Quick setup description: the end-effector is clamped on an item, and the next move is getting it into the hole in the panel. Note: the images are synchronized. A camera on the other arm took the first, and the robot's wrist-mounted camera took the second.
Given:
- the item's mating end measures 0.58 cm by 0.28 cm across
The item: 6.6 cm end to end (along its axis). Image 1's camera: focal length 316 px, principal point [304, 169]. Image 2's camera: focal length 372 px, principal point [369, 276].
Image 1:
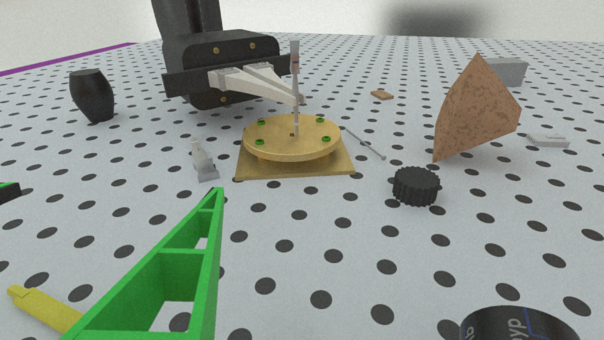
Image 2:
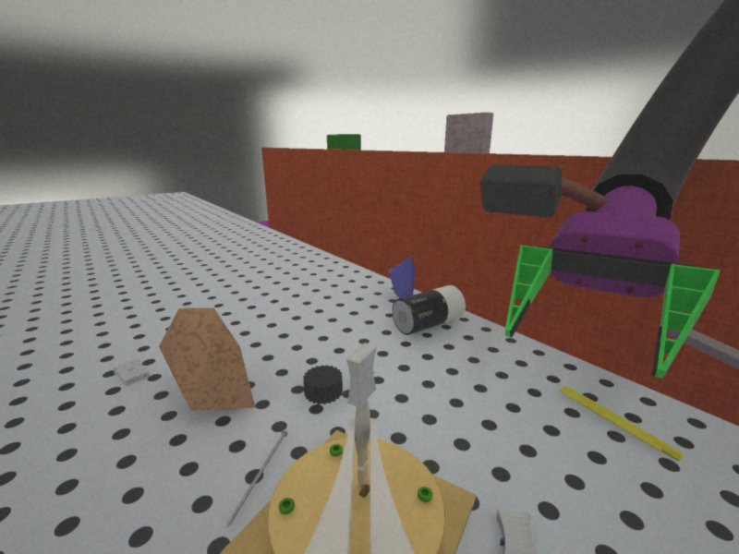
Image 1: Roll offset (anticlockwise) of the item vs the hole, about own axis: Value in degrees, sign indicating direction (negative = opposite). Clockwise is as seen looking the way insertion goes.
1
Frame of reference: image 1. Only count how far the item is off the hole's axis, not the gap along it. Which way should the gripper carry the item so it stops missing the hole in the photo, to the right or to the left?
It should carry it to the left.
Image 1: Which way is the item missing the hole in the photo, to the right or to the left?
It's missing it to the right.
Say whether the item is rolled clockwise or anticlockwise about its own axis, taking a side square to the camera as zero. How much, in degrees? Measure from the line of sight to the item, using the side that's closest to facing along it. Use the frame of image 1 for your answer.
Can't tell exactly from this view: probably between 9° clockwise and 51° anticlockwise. A closer look or another angle would help.
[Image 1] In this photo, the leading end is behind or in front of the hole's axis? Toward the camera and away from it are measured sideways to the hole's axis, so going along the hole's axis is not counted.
In front
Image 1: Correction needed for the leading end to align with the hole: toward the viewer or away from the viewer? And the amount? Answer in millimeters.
Away, 3.1 mm
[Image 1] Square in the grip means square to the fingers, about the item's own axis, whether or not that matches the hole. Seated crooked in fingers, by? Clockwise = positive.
+30°
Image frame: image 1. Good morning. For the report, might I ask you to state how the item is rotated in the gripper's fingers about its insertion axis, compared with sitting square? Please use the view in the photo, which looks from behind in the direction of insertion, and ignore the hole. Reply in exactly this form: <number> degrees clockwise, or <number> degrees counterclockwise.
30 degrees clockwise
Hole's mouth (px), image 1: [292, 134]
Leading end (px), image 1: [296, 134]
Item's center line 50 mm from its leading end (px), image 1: [294, 65]
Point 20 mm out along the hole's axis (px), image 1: [291, 109]
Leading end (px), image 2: [362, 479]
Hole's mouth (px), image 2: [365, 490]
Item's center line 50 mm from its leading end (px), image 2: [362, 387]
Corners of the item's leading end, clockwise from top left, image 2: [363, 473], [368, 475], [362, 485], [356, 482]
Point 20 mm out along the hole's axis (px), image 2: [365, 455]
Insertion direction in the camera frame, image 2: [0.00, 0.94, 0.34]
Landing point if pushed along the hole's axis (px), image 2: [362, 482]
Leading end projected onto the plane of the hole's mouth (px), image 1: [296, 136]
